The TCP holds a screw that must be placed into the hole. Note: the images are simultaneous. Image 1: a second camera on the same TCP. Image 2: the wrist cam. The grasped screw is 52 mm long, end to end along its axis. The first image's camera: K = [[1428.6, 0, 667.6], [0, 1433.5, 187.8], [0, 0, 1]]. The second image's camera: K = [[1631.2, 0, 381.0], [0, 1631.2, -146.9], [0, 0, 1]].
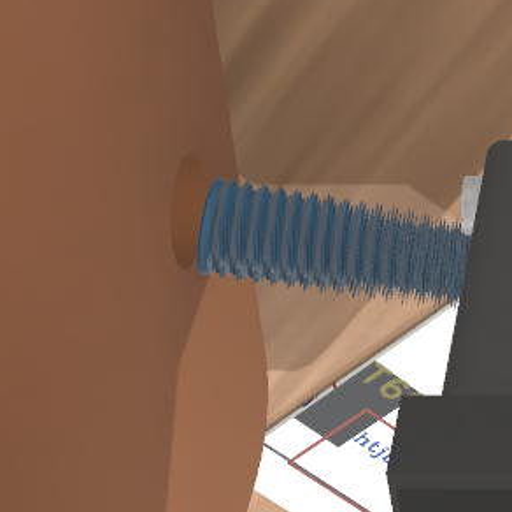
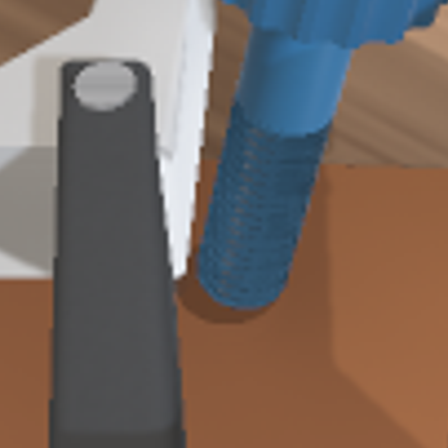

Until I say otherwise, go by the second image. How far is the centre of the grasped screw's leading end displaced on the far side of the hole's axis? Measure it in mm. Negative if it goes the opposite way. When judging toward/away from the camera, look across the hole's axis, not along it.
-0.6

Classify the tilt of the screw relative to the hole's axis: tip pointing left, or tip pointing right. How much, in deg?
Left, 9°

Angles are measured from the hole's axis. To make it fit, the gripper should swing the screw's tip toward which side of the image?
Right

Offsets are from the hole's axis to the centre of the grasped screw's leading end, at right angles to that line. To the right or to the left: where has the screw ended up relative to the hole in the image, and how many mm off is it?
To the right, 1.3 mm
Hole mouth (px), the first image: (188, 210)
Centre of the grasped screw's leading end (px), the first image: (208, 225)
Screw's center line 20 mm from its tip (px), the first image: (413, 257)
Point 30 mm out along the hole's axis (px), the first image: (497, 225)
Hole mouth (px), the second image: (229, 279)
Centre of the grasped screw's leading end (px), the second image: (241, 272)
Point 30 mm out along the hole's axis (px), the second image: (230, 80)
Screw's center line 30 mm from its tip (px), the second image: (292, 74)
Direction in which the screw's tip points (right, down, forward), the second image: [-0.21, 0.77, 0.60]
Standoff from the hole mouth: 1.8 mm
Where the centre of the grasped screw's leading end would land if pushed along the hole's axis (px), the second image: (241, 283)
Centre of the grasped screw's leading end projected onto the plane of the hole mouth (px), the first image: (189, 224)

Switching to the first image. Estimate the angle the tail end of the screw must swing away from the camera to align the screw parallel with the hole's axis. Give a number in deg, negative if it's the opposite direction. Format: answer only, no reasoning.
-6

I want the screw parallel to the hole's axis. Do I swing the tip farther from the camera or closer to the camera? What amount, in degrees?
Farther, 6°
